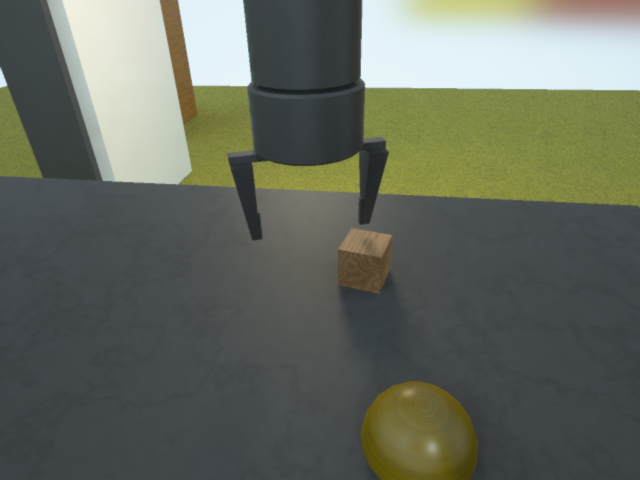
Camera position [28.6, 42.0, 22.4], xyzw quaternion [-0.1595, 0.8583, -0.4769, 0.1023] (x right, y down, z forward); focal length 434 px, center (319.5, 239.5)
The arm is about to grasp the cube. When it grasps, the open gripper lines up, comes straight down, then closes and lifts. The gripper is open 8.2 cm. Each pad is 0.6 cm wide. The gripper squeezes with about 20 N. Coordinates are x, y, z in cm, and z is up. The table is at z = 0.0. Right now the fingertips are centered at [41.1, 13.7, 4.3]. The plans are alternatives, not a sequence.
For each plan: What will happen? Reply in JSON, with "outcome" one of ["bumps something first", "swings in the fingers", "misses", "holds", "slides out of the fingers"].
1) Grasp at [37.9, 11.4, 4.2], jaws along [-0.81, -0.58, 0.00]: {"outcome": "misses"}
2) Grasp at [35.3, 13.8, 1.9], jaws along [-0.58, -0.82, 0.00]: {"outcome": "slides out of the fingers"}
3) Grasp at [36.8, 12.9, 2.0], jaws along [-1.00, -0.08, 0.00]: {"outcome": "holds"}
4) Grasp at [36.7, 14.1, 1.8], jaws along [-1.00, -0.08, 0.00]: {"outcome": "holds"}
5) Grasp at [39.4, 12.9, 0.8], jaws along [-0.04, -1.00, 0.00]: {"outcome": "misses"}
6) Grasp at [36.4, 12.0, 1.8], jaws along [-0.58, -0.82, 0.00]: {"outcome": "holds"}
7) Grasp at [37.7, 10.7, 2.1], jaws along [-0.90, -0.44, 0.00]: {"outcome": "slides out of the fingers"}
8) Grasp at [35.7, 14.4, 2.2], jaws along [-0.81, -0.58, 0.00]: {"outcome": "slides out of the fingers"}
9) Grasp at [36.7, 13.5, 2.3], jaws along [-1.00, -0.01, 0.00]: {"outcome": "holds"}
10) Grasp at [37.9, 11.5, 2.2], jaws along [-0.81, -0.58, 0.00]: {"outcome": "slides out of the fingers"}
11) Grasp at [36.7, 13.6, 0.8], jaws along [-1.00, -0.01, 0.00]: {"outcome": "holds"}
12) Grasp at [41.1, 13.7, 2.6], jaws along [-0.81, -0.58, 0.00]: {"outcome": "bumps something first"}
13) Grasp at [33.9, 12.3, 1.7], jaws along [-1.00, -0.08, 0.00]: {"outcome": "bumps something first"}
